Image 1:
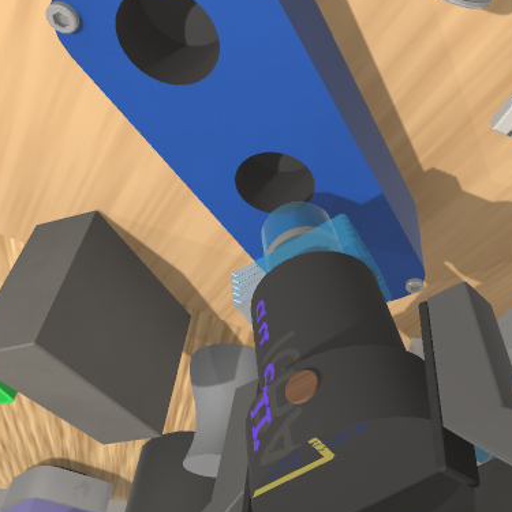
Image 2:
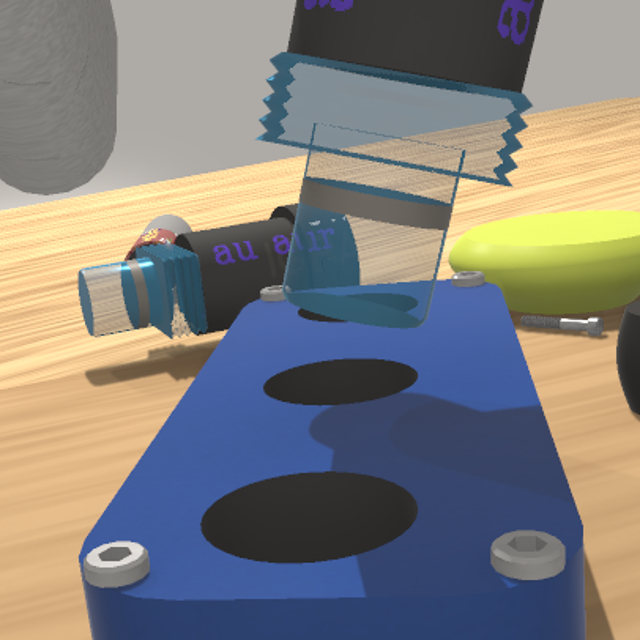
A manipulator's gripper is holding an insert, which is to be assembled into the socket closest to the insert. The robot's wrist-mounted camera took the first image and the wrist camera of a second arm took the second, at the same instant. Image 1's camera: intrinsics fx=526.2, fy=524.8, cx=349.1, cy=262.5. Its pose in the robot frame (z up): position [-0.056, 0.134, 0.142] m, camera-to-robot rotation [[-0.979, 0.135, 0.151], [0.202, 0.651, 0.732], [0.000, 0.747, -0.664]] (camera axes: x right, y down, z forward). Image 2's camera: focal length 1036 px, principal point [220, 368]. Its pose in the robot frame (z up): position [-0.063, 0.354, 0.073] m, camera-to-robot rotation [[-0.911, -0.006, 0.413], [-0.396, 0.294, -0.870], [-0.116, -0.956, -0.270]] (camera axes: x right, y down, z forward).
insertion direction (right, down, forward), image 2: [0.12, 0.96, 0.27]
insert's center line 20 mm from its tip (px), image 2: [385, 154]
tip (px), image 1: [297, 231]
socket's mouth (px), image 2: [339, 380]
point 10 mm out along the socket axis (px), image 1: [271, 209]

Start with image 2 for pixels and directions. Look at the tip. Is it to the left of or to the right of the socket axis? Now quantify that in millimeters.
2.5 mm right
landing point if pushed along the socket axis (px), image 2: [360, 397]
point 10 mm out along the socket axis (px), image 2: [333, 311]
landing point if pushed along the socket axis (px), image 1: [299, 201]
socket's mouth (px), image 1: [275, 184]

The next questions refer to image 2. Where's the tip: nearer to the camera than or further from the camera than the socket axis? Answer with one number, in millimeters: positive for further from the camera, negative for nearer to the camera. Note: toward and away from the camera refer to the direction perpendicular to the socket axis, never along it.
-8.3

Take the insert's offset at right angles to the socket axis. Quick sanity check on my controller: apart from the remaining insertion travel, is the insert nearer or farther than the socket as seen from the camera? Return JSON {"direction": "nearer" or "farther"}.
{"direction": "nearer"}
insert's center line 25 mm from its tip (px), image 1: [312, 290]
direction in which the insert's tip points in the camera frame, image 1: [-0.22, -0.59, 0.77]

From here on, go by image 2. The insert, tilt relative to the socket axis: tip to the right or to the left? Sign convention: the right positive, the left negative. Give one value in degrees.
-16

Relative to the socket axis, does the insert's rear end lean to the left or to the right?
right
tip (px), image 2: [352, 309]

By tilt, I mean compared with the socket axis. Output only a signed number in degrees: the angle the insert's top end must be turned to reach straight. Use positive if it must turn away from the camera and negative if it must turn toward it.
-3

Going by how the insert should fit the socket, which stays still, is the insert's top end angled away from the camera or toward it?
The top end is angled 3 degrees away from the camera.
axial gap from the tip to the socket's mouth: 12.0 mm

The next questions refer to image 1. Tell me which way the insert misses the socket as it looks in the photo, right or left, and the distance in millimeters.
Right, 7.3 millimeters
